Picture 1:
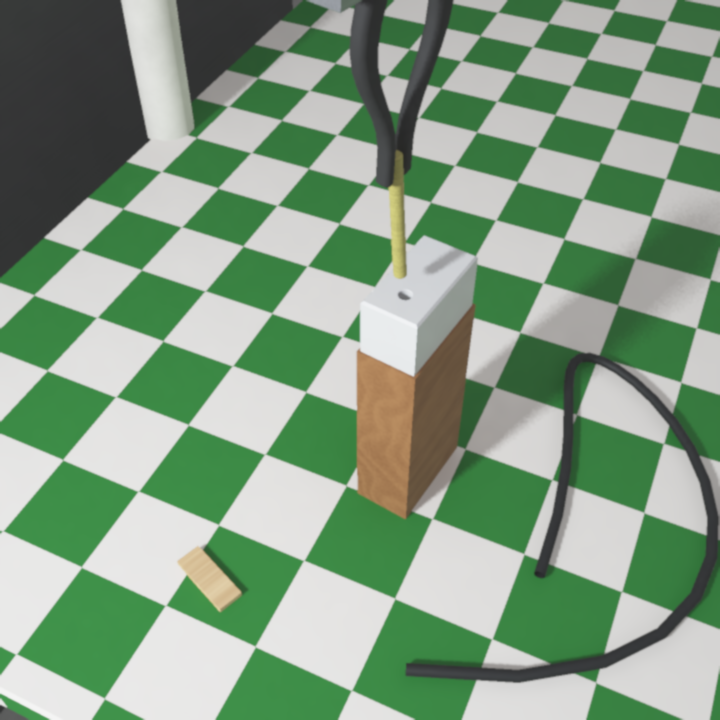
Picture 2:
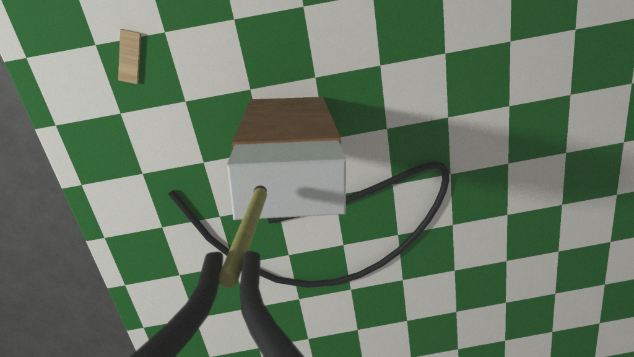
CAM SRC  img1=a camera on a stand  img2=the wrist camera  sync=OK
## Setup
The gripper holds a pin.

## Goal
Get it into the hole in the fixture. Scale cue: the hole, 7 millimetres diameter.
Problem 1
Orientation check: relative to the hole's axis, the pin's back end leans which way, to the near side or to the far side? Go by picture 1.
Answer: Near side
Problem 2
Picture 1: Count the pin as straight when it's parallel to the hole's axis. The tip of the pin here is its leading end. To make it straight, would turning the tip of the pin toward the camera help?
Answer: Yes
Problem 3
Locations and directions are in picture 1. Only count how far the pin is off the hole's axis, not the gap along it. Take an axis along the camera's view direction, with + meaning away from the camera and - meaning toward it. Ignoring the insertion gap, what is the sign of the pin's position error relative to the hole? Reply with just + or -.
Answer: +
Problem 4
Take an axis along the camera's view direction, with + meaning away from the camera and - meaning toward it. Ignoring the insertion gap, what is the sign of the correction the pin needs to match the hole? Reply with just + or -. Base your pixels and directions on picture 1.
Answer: -
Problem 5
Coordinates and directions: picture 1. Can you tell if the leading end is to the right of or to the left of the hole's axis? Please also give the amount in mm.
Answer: Left, 2.8 mm
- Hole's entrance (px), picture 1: [405, 294]
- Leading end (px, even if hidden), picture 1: [400, 275]
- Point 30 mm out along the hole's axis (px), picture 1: [407, 247]
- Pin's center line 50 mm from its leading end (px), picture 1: [396, 194]
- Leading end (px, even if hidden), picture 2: [260, 193]
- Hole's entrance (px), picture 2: [260, 192]
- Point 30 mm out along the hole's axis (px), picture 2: [256, 219]
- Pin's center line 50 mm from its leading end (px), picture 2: [240, 246]
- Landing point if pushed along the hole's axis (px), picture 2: [262, 185]
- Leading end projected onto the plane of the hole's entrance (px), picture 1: [399, 290]
